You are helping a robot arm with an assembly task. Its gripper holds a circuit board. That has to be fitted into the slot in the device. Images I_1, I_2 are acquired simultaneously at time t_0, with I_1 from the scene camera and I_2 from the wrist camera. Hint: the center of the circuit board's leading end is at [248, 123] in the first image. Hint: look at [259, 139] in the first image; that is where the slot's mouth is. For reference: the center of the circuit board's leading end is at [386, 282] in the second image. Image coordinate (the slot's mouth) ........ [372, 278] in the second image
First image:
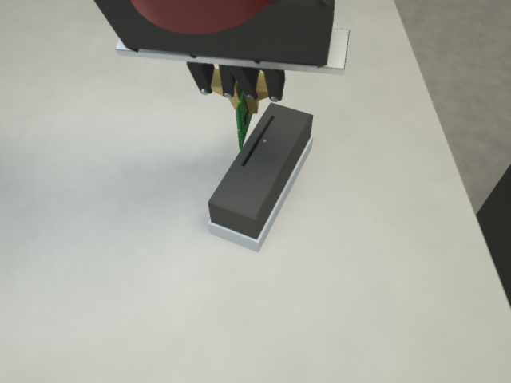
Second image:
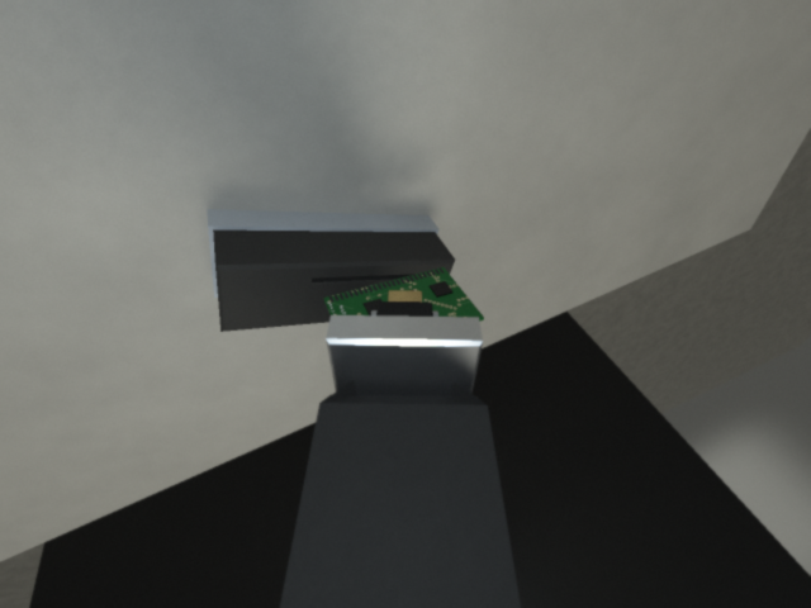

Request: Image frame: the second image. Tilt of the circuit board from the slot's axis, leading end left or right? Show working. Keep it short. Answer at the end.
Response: Leading end at [386, 282]
10 mm back along its center line: [395, 297]
If it were straight, that would be at [394, 298]
The difference has a component of 1.2 px right
At about 2.53 px/mm, that's 1.2 / 2.53 = 0.5 mm
Its rear end leans asin(0.5 / 10) = 3° that way, so its leading end points left
Answer: left
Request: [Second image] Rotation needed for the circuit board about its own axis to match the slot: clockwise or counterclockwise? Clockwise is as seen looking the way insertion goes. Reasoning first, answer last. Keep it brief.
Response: Across its leading end, its midline runs from [325, 298] to [441, 268]
Matched to the slot, that would run from [325, 287] to [439, 279]
So it's rolled about 13° counterclockwise
Answer: clockwise
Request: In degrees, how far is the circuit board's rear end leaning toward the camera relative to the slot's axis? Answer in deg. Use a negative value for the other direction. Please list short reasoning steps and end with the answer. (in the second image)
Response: Leading end at [386, 282]
10 mm back along its center line: [395, 297]
If it were straight, that would be at [394, 298]
The difference has a component of 0.4 px toward the camera
At about 1.71 px/mm, that's 0.4 / 1.71 = 0.2 mm
Its rear end leans asin(0.2 / 10) = 1° that way, so its leading end points away from the camera
Answer: +1
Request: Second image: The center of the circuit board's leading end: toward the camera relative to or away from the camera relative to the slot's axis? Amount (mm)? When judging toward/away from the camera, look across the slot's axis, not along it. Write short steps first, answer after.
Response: The second image: leading end at [386, 282], slot at [372, 278]
The first image: leading end at [248, 123], slot at [259, 139]
Let g be the gap along the axis, d the offset away from the second image's camera, and s the offset to the right in the second image
s ≈ 4.4 mm
In the second image it looks 3.9 mm out along the axis: 0.69 g + 0.73 d - 0.01 s = 3.9
In the first image it looks -7.1 mm across the axis (right is positive): 0.99 d - 0.12 s = -7.1
Solving: g = 12.7 mm, d = -6.6 mm
Answer: toward, 6.6 mm
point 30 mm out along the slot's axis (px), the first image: [258, 108]
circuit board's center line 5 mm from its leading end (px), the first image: [248, 117]
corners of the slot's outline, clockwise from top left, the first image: [272, 115], [275, 116], [244, 166], [241, 165]
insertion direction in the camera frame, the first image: [0.01, 0.60, 0.80]
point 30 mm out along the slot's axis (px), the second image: [395, 325]
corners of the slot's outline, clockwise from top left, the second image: [313, 278], [426, 274], [425, 278], [312, 283]
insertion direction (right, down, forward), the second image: [-0.35, -0.66, 0.66]
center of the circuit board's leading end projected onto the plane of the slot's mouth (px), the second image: [376, 264]
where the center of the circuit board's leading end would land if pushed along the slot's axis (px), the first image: [249, 135]
